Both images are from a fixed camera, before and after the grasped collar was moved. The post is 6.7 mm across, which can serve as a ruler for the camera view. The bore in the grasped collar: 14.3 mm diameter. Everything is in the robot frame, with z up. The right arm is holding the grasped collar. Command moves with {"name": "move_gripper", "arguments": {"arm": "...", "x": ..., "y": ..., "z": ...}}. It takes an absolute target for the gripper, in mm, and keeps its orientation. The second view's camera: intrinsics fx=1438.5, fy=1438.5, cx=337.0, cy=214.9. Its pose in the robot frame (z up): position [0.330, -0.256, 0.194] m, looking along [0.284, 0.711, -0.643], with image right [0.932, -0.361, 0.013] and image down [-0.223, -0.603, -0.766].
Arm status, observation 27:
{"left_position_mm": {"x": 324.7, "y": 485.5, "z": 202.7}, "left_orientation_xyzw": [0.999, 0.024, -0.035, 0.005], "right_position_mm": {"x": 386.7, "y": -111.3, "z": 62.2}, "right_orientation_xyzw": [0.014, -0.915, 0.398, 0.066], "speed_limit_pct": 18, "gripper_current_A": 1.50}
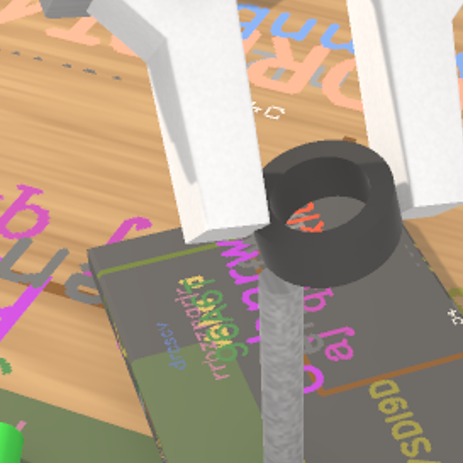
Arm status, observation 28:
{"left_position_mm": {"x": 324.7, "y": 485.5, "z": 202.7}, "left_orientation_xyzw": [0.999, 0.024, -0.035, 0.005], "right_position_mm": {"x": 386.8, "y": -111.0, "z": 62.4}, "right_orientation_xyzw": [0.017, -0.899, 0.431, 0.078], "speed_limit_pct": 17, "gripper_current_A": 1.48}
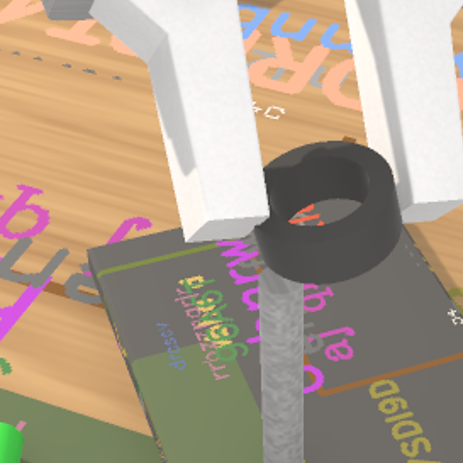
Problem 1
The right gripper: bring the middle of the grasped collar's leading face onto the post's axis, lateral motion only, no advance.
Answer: {"name": "move_gripper", "arguments": {"arm": "right", "x": 379.9, "y": -108.7, "z": 62.4}}

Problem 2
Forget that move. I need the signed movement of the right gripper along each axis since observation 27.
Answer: {"x": 0.1, "y": 0.3, "z": 0.2}

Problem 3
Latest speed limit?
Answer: 17%

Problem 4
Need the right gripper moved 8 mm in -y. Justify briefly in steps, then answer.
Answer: Now at {"x": 386.8, "y": -111.0, "z": 62.4}
Move by {"x": 0.0, "y": -8.0, "z": 0.0}
x: 386.8 + 0.0 = 386.8
y: -111.0 - 8.0 = -119.0
z: 62.4 + 0.0 = 62.4
Answer: {"name": "move_gripper", "arguments": {"arm": "right", "x": 386.8, "y": -119.0, "z": 62.4}}
